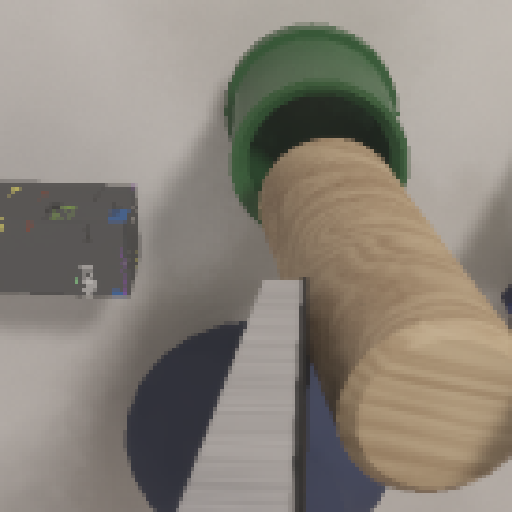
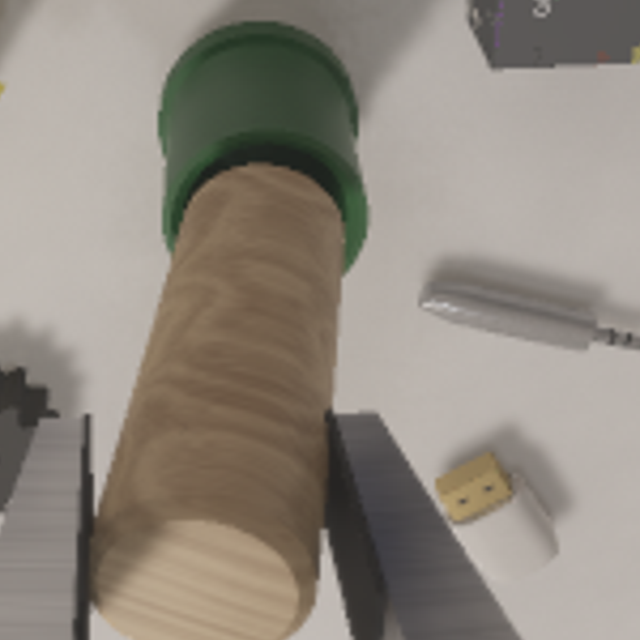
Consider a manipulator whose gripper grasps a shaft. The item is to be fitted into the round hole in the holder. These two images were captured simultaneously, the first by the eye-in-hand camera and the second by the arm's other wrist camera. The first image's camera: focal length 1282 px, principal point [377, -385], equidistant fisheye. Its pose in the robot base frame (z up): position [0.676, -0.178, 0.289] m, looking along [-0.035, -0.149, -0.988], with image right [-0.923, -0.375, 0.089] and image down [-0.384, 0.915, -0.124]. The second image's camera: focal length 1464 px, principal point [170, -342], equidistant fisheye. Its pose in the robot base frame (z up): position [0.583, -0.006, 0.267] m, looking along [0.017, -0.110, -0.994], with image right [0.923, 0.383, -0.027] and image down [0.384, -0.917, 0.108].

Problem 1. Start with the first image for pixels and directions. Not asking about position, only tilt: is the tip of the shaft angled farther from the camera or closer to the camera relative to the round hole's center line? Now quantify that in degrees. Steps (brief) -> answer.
Tip at [327, 200]
50 mm back along its center line: [382, 303]
If it were straight, that would be at [344, 305]
The difference has a component of 5.0 px farther from the camera
At about 5.89 px/mm, that's 5.0 / 5.89 = 0.8 mm
Its back end leans asin(0.8 / 50) = 1° that way, so its tip points closer to the camera
Answer: Closer, 1 degree
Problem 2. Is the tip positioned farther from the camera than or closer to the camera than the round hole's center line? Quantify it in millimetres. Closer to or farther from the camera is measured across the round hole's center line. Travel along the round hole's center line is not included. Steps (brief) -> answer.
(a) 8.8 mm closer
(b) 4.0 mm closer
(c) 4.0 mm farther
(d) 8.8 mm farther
The first image: tip at [327, 200], round hole at [320, 164]
The second image: tip at [263, 230], round hole at [265, 222]
Let g be the gap along the axis, d the offset away from the first image's camera, and s the offset to the right in the first image
s ≈ 0.2 mm
In the first image it looks 6.9 mm out along the axis: 0.3 g + 0.95 d = 6.9
In the second image it looks 1.3 mm out along the axis: 0.47 g - 0.88 d + 0.04 s = 1.3
Solving: g = 10.3 mm, d = 4.0 mm
Answer: c
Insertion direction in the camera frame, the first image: [-0.09, 0.12, 0.99]
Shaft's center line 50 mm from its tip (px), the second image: [232, 406]
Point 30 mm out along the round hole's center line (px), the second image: [272, 314]
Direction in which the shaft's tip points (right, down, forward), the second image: [0.14, -0.10, 0.98]
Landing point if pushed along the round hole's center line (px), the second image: [261, 201]
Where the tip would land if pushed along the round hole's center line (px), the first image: [324, 183]
